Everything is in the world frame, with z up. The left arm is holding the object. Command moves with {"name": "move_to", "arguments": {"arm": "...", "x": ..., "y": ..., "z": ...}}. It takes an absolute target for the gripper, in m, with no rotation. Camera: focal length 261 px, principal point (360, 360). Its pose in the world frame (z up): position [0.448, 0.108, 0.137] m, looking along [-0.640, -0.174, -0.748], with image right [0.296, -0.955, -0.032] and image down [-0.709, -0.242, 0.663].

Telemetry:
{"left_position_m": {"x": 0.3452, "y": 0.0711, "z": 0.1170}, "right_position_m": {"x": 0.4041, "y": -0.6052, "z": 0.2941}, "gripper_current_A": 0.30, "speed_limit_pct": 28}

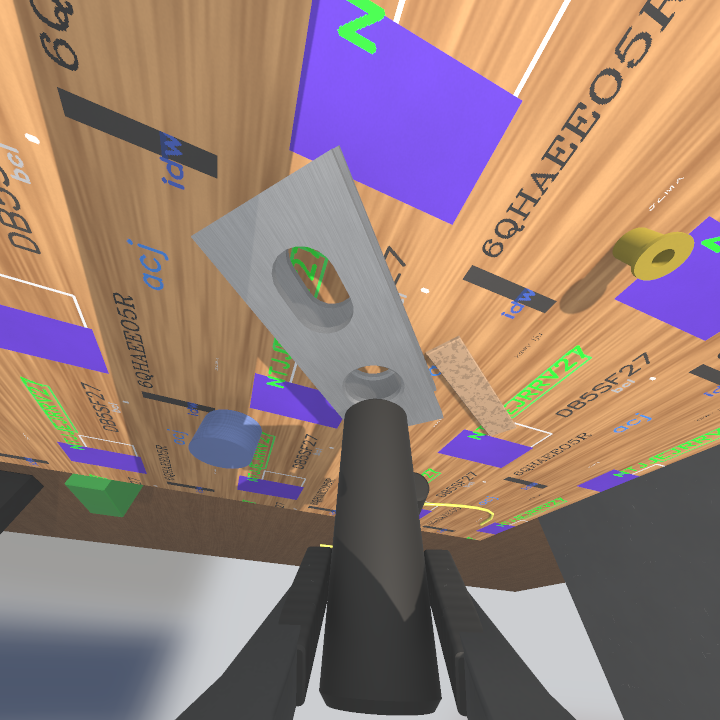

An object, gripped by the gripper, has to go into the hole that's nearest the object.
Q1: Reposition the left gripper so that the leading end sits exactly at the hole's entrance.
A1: {"name": "move_to", "arguments": {"arm": "left", "x": 0.3454, "y": 0.0722, "z": 0.0990}}
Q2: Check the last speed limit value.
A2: 28%
